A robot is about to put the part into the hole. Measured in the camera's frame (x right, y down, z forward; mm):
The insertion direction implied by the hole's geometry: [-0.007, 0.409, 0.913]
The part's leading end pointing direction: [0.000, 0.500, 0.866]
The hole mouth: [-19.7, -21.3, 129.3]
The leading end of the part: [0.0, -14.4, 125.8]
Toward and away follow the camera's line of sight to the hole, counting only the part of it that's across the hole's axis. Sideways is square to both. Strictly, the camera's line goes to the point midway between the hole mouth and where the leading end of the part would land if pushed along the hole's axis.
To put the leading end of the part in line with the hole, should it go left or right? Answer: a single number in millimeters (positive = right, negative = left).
-18.5
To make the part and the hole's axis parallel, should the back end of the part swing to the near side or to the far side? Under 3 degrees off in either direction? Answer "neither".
near side
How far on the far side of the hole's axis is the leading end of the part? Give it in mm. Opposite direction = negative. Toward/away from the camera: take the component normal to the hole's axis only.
-10.3
